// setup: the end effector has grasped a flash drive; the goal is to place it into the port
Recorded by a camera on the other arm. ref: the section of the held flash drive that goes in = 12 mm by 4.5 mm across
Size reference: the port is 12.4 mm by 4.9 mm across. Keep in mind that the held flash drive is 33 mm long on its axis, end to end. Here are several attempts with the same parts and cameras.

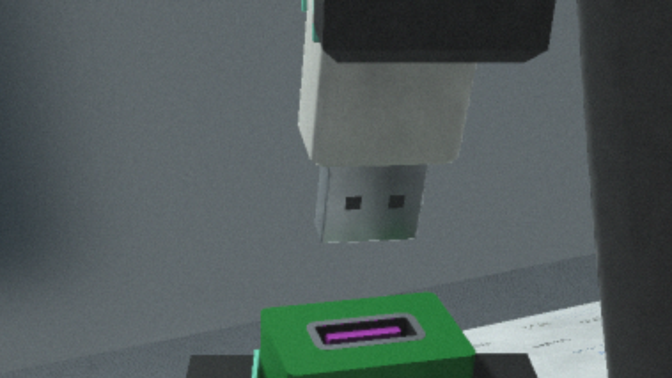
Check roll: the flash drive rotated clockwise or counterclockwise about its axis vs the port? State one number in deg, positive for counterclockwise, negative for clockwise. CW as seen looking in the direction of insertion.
-3.2

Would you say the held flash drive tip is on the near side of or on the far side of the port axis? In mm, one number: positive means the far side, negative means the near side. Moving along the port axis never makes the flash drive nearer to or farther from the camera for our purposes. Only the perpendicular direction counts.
4.0

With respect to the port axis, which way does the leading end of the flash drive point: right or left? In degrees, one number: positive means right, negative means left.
-3.5

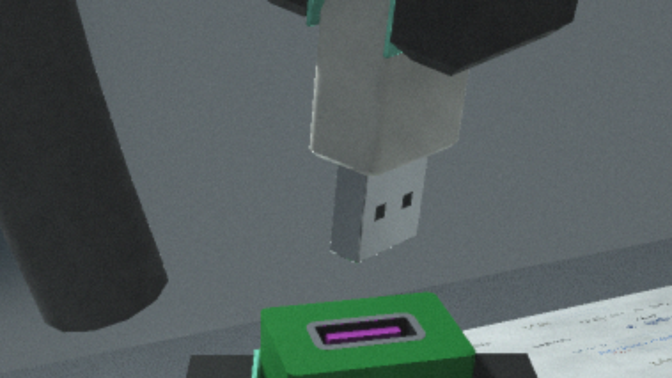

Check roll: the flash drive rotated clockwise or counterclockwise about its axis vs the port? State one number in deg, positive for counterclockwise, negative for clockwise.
34.6

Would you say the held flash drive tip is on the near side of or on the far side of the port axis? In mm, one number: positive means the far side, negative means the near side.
2.1

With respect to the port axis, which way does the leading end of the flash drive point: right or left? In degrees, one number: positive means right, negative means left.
-2.6

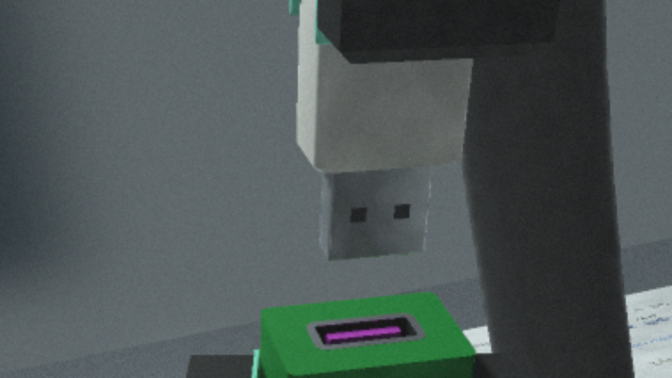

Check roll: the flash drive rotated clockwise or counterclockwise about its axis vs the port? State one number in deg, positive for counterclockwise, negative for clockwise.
0.0

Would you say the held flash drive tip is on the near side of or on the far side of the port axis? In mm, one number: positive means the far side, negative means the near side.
0.0

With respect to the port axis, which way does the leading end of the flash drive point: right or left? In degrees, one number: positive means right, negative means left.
0.0
